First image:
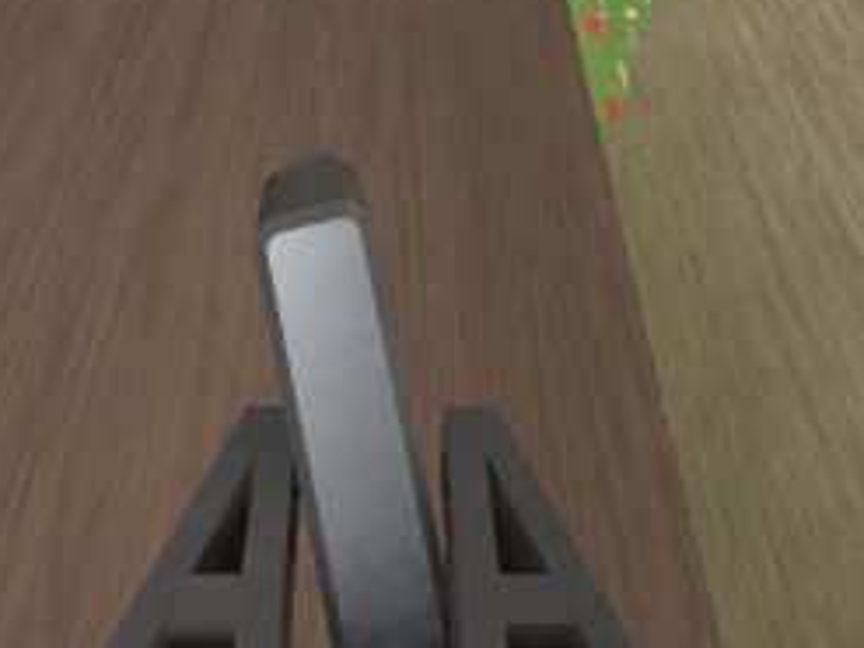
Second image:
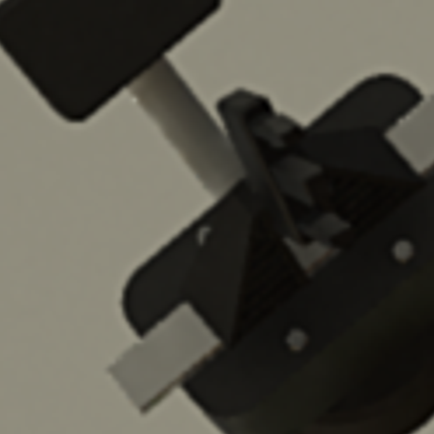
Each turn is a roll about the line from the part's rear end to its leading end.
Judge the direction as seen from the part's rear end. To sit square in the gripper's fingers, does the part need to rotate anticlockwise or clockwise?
clockwise
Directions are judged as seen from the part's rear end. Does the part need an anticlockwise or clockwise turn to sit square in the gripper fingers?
clockwise
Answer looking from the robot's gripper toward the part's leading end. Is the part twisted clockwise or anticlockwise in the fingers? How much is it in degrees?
anticlockwise, 12°
